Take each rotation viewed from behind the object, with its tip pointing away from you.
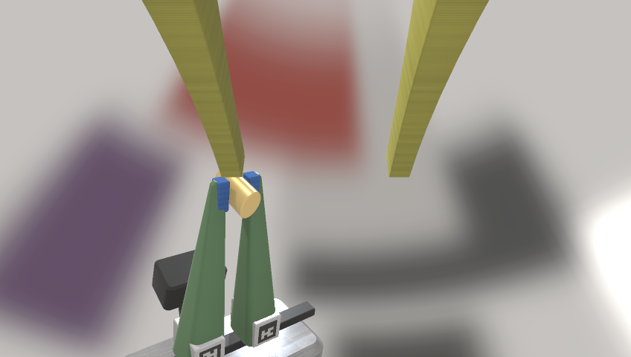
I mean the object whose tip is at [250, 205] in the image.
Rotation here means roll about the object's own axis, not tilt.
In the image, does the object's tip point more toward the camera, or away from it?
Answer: toward
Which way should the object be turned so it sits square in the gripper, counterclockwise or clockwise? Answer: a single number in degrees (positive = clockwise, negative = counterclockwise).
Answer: 30
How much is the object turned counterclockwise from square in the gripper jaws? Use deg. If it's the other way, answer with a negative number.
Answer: 30
